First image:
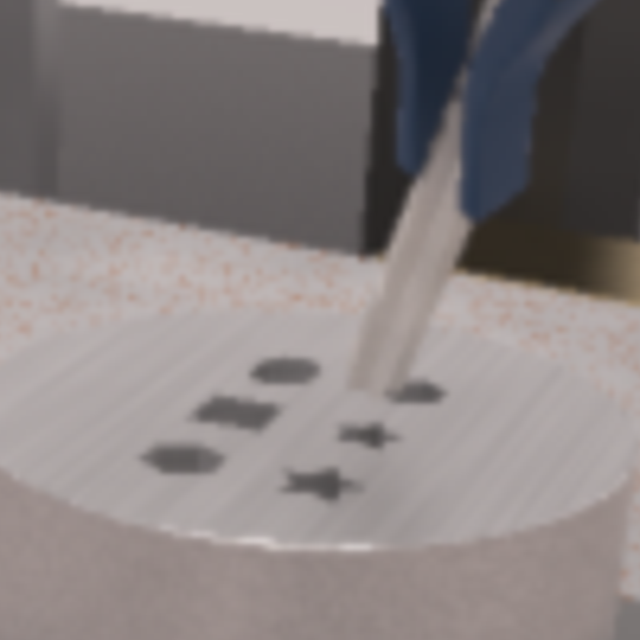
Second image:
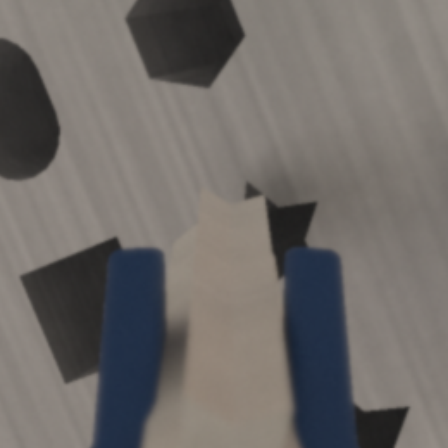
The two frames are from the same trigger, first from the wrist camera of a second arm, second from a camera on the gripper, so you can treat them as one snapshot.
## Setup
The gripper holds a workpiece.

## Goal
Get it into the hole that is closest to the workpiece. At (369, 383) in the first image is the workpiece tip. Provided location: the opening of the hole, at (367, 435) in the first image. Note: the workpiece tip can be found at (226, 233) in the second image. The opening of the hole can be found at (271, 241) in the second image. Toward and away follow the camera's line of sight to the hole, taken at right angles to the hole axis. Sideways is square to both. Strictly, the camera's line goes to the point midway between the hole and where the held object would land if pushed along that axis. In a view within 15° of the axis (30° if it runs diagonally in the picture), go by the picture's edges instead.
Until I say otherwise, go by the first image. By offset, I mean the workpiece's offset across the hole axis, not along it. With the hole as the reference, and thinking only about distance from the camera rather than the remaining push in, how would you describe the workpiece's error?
Further from the camera than the target
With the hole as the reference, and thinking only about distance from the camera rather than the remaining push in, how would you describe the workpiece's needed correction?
Closer to the camera
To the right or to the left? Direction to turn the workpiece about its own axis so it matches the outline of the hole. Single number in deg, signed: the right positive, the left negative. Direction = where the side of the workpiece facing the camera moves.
-4
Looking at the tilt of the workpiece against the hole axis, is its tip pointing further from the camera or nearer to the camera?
further
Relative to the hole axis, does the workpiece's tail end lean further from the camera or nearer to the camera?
nearer
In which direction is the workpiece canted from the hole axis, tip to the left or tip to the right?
left
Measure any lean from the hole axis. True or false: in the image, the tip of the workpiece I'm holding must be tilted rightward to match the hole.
True
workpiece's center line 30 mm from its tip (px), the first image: (449, 184)
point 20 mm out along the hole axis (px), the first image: (379, 286)
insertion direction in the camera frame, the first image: [-0.03, 0.87, 0.49]
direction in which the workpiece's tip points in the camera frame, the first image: [-0.25, 0.69, 0.68]
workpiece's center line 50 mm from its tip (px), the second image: (227, 427)
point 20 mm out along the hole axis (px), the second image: (184, 291)
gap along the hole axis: 6 mm
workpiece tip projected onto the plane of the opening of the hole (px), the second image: (251, 220)
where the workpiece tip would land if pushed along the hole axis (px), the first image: (366, 428)
